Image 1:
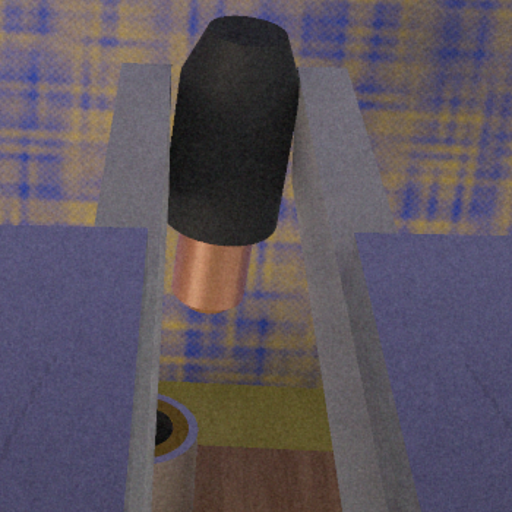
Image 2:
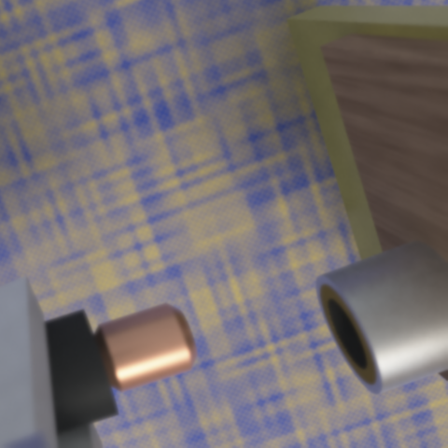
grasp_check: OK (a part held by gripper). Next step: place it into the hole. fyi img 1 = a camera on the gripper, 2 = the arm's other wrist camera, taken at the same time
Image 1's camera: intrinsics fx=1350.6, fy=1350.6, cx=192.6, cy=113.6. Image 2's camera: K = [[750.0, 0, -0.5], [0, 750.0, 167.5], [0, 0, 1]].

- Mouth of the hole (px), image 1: (135, 426)
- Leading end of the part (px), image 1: (206, 299)
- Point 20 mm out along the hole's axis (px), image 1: (141, 311)
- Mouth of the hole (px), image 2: (347, 333)
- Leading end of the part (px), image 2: (187, 333)
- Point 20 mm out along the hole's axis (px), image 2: (223, 378)
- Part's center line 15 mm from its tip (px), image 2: (94, 362)
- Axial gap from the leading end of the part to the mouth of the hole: 2.27 cm
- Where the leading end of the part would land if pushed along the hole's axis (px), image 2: (330, 280)
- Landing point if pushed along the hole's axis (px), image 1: (197, 430)

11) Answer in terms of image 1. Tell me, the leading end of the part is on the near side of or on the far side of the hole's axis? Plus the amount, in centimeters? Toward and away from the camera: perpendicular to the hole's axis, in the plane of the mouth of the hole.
0.01 cm to the near side

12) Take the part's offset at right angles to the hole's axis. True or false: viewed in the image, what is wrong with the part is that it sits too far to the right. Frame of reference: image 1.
True

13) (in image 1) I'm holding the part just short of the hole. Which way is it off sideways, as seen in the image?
Right.

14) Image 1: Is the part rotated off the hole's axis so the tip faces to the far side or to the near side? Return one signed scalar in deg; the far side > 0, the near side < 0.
3

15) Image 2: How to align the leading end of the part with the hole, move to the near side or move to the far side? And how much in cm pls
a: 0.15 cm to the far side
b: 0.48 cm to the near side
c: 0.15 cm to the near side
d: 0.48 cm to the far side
d

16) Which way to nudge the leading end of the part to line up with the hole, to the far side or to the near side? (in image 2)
Far side
